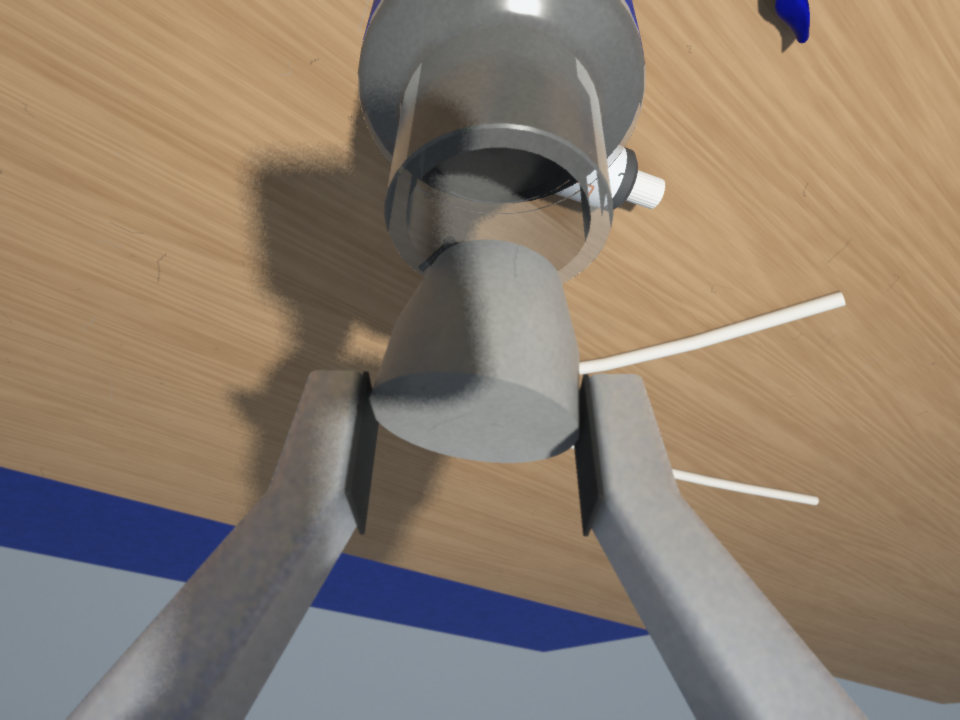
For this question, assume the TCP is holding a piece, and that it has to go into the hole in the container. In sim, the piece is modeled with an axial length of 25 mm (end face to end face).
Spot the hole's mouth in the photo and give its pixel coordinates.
(498, 226)

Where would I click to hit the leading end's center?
(496, 283)

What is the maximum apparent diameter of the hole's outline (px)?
184

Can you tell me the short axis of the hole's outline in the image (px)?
139

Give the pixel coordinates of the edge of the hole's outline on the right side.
(589, 227)

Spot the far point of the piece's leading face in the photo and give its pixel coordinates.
(496, 319)

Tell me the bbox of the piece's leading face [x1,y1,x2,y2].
[432, 239, 562, 320]

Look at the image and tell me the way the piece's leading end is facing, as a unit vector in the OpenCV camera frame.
[0.15, -0.86, 0.49]

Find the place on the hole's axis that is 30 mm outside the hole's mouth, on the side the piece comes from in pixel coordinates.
(494, 388)

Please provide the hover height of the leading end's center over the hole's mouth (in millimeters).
5.4

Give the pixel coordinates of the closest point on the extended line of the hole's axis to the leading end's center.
(497, 251)

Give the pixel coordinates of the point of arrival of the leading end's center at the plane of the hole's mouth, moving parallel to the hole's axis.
(496, 259)

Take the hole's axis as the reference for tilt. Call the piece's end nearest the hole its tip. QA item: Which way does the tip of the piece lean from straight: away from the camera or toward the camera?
The tip leans 5.3° toward the camera.

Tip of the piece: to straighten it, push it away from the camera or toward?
Away

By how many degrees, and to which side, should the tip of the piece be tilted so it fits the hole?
6.8° to the left

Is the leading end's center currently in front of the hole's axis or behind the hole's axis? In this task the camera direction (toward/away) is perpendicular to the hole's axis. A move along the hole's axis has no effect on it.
behind

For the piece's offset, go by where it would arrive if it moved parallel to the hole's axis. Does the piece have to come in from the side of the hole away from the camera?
Yes

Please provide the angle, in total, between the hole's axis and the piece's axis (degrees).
8.6
